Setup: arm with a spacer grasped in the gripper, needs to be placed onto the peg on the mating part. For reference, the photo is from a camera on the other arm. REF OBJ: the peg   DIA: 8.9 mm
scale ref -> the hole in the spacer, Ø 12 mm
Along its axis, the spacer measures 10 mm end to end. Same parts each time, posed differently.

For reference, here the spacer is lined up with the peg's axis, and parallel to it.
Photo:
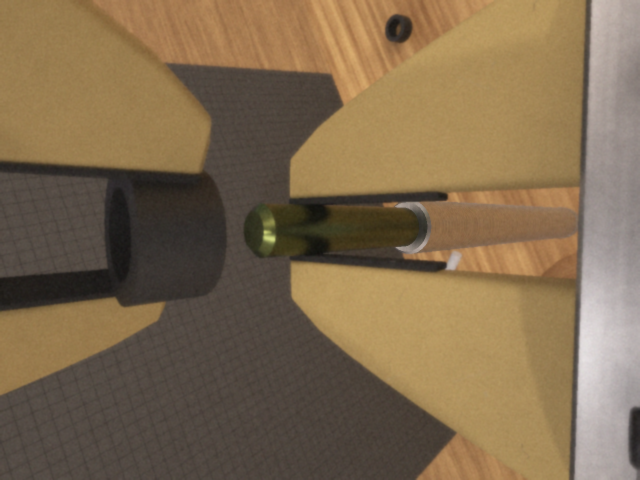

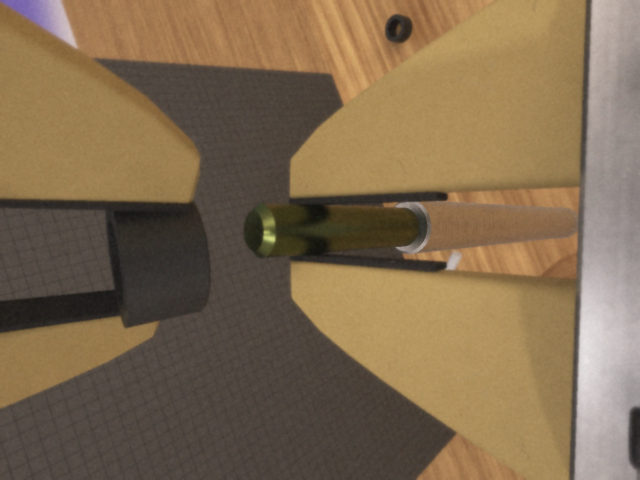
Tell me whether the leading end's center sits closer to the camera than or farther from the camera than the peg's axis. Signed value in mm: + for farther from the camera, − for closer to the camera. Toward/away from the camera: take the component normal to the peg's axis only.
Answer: 4.3
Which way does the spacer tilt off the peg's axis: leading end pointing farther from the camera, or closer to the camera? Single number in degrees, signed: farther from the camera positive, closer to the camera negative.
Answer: -6.2
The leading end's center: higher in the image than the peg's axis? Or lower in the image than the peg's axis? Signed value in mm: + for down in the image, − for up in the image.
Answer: 2.9
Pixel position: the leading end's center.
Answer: (191, 252)
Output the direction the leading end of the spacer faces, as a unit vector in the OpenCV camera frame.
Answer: [0.82, -0.12, 0.56]

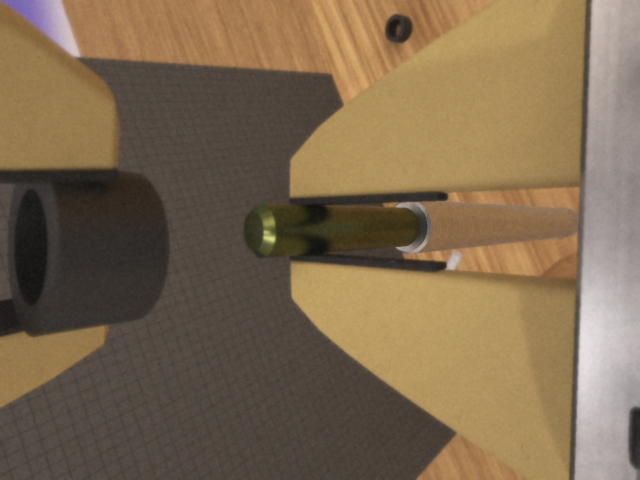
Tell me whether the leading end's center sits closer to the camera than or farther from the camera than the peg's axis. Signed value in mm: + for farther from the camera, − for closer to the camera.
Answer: -1.5
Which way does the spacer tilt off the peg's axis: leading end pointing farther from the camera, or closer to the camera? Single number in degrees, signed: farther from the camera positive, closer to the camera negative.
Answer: 11.0
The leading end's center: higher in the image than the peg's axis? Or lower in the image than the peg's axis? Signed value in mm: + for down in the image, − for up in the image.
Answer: 1.5
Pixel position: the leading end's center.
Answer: (132, 246)
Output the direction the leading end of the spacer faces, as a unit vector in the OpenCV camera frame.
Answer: [0.62, 0.00, 0.78]

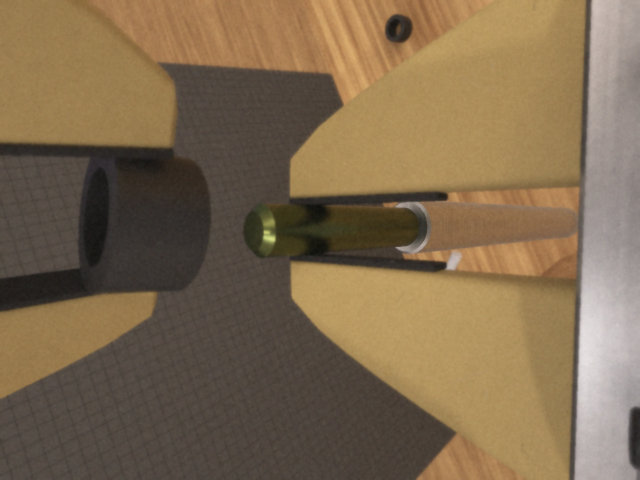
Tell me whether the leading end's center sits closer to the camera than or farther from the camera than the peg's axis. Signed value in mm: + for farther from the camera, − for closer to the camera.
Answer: -0.4
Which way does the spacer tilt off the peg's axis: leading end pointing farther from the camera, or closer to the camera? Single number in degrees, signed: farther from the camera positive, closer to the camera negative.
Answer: 3.2
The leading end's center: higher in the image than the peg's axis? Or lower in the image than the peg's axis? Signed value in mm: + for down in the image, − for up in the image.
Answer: -1.2
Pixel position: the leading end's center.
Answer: (180, 224)
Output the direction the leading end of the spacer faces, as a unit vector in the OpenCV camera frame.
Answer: [0.72, 0.06, 0.69]

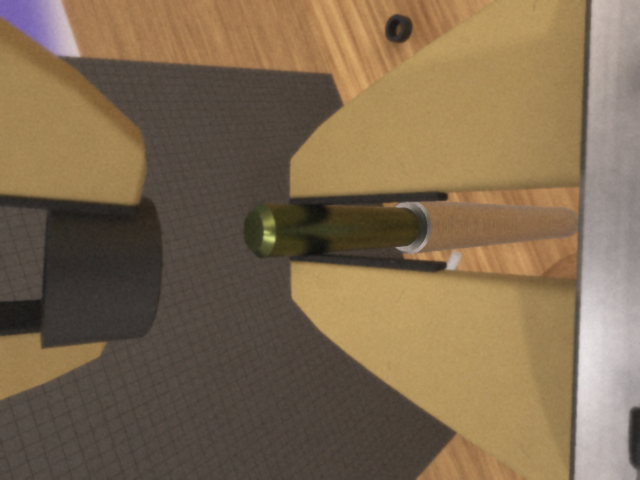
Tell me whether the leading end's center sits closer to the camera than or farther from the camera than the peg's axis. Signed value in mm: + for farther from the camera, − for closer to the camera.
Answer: 0.2
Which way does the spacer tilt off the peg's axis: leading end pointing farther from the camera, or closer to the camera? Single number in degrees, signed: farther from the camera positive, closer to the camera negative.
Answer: -2.1
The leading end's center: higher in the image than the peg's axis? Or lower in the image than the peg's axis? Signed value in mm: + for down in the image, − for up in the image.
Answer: 4.2
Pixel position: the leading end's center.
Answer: (143, 266)
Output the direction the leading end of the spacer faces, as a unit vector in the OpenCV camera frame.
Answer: [0.79, 0.04, 0.62]

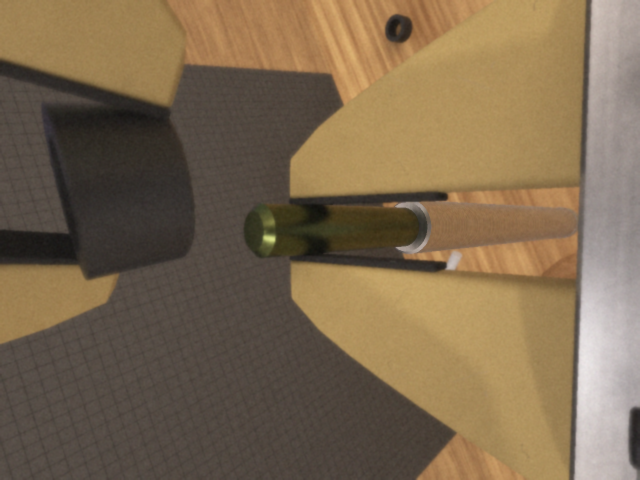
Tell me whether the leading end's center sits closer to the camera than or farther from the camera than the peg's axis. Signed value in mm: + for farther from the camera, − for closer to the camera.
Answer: -5.3
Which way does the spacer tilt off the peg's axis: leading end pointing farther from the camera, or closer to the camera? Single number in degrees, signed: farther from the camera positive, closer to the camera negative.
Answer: -2.4
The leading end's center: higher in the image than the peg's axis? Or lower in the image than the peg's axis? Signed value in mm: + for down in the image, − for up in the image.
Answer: -6.3
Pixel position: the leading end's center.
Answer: (166, 184)
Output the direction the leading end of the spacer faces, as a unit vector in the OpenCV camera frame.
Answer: [0.78, -0.21, 0.59]

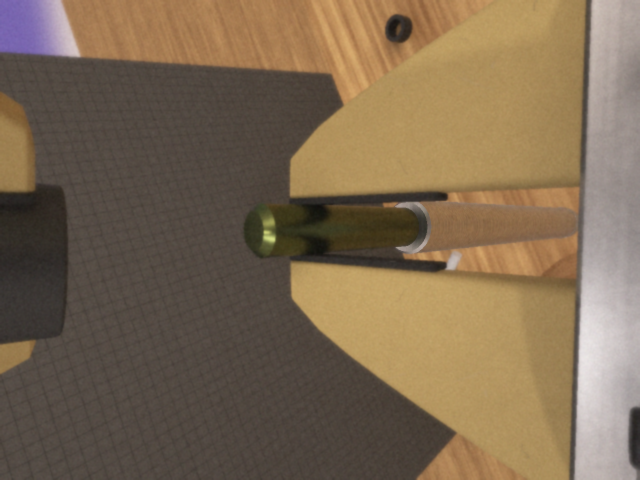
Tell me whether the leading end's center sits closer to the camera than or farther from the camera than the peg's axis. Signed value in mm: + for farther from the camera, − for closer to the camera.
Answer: 3.0
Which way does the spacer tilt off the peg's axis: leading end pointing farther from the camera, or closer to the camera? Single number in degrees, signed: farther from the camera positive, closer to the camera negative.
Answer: -0.4
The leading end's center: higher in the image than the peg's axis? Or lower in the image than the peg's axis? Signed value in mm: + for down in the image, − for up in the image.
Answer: 2.8
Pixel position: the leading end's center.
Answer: (59, 260)
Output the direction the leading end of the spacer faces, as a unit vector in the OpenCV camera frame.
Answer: [0.77, 0.01, 0.64]

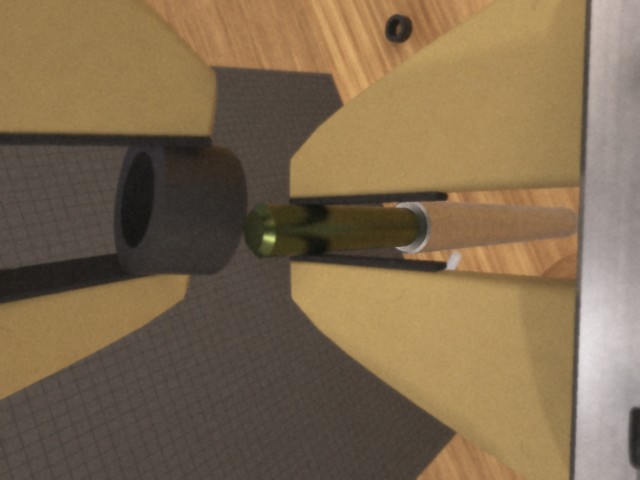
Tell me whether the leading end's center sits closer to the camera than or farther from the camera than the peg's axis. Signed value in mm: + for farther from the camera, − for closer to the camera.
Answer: -1.8
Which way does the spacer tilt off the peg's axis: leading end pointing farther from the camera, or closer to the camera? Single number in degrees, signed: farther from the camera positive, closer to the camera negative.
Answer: 3.4
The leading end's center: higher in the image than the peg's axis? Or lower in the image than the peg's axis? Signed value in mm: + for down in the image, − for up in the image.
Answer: -3.0
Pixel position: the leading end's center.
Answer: (213, 211)
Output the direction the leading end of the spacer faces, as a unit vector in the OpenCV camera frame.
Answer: [0.72, 0.08, 0.69]
